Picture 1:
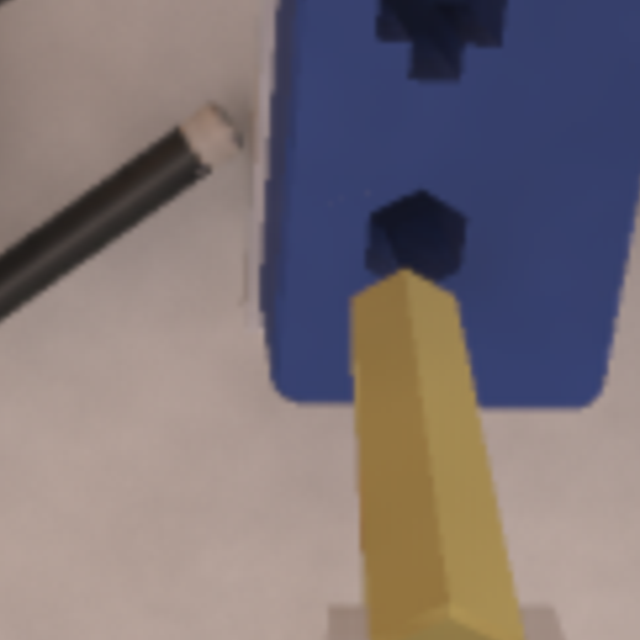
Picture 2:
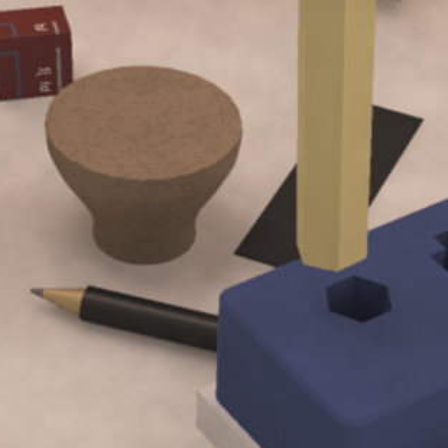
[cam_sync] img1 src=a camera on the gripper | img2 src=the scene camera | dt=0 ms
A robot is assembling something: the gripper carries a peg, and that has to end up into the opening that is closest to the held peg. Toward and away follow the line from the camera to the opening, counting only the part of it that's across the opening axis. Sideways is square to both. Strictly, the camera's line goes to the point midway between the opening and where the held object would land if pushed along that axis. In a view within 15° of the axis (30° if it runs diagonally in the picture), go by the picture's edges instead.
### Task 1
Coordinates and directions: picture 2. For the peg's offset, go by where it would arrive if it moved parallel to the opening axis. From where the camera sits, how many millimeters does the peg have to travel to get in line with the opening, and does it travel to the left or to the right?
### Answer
8.9 mm, to the right
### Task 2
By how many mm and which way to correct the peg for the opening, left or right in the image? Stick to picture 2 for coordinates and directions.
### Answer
8.9 mm right
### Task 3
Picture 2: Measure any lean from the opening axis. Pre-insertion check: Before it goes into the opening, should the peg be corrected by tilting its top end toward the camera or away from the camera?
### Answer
Its top end should be tilted 4° toward the camera.
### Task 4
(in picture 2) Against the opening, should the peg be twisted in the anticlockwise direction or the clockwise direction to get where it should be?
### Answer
clockwise
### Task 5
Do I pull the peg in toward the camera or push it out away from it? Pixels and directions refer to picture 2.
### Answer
Push it out away from the camera, 2.3 mm.
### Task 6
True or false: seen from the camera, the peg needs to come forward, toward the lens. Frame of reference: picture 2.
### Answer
False
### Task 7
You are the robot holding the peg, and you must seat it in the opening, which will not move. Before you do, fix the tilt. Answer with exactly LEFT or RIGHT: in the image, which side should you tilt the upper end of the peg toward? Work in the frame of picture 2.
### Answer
RIGHT
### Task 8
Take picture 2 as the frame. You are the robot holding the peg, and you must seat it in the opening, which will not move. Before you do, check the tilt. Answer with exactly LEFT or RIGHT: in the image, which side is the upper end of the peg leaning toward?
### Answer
LEFT
